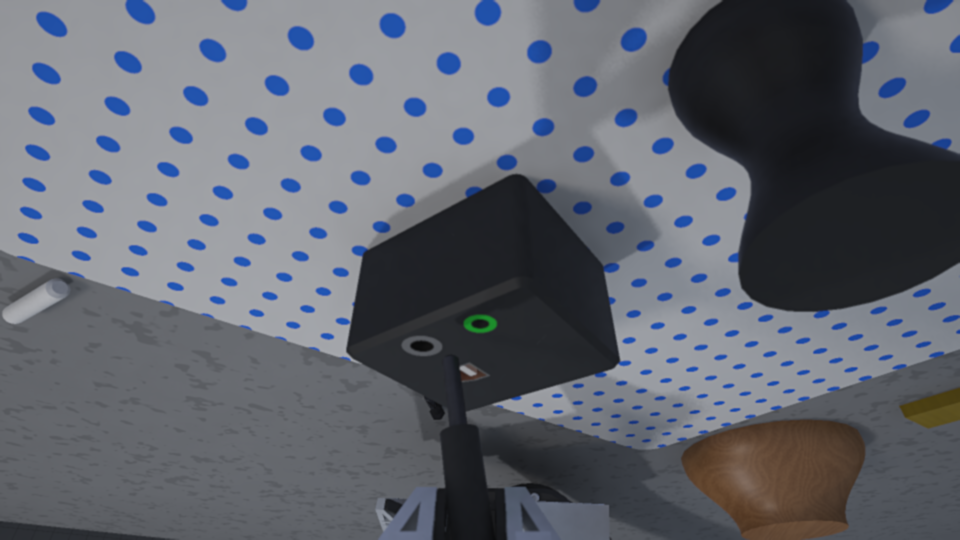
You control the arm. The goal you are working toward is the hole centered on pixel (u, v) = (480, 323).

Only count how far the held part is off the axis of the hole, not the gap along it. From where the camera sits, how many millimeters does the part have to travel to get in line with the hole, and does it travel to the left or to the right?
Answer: 7.0 mm, to the right
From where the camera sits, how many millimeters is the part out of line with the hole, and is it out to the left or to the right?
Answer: 7.0 mm, to the left
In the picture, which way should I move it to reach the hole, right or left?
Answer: right
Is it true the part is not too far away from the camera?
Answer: No
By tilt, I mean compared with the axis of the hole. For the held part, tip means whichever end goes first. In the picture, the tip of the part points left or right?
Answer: left
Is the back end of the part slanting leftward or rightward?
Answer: It slants rightward.
